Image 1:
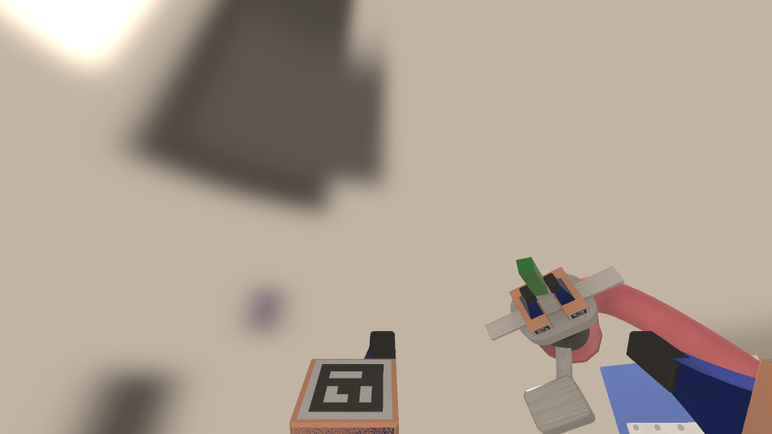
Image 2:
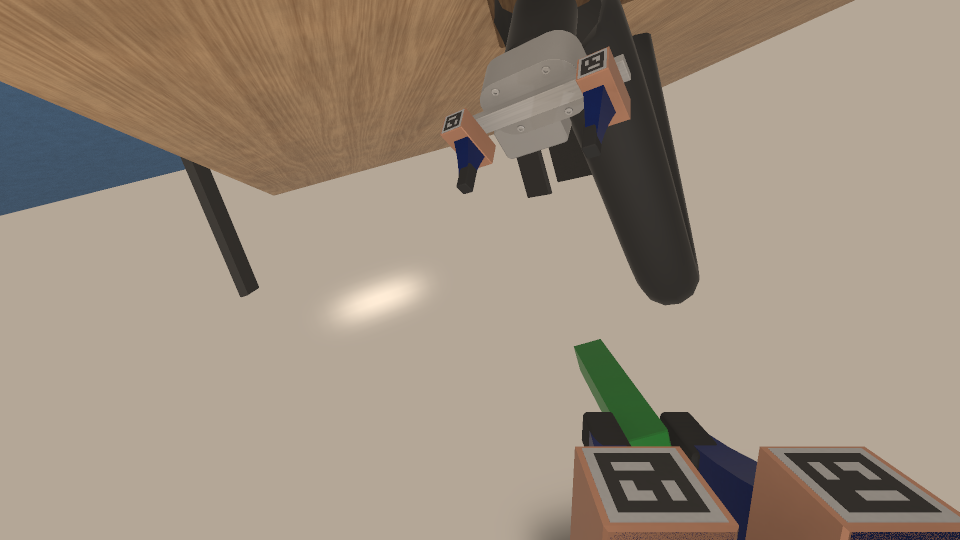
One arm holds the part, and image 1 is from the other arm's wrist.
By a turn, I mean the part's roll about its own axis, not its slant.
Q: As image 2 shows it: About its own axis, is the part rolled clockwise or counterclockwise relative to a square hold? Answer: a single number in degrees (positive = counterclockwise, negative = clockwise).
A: 17
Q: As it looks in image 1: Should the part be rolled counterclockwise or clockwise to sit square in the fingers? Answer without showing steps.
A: Counterclockwise
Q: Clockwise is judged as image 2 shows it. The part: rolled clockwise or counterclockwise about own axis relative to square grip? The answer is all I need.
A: Counterclockwise
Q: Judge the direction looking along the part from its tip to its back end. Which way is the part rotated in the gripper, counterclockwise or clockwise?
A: Clockwise
